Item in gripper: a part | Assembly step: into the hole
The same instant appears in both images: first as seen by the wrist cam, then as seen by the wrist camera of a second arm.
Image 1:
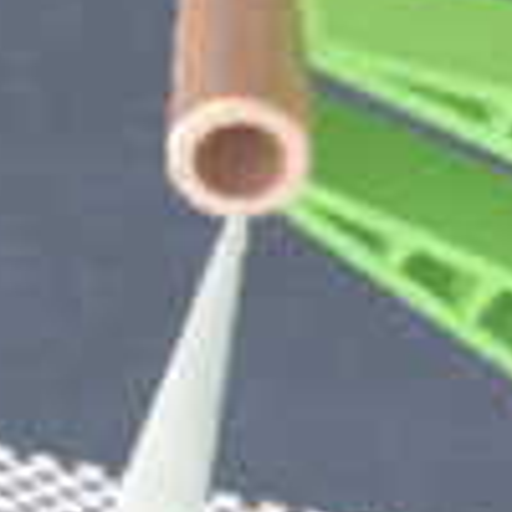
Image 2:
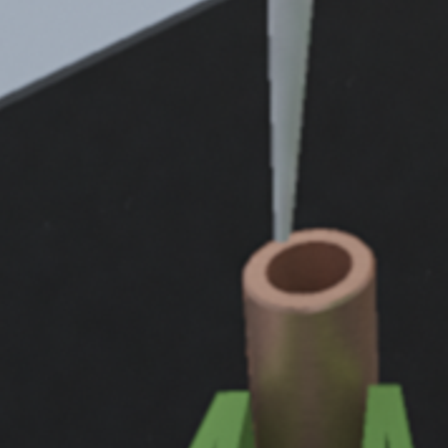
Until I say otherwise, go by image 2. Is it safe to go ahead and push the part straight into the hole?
Not yet. Tilt the part's back end 5 degrees to the left and 9 degrees toward the viewer, pivoting on its tip. Shift the part 2.6 mm to the right and 1.2 mm away from the viewer. Then push it straight in.
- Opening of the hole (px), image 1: (239, 161)
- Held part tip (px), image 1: (239, 213)
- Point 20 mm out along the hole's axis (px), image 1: (235, 294)
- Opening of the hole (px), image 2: (309, 266)
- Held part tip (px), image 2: (282, 239)
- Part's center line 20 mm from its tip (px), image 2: (288, 50)
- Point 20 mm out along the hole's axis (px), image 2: (301, 95)
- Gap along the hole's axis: 4.5 mm
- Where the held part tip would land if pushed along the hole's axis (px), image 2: (284, 277)
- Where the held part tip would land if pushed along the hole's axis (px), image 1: (240, 185)
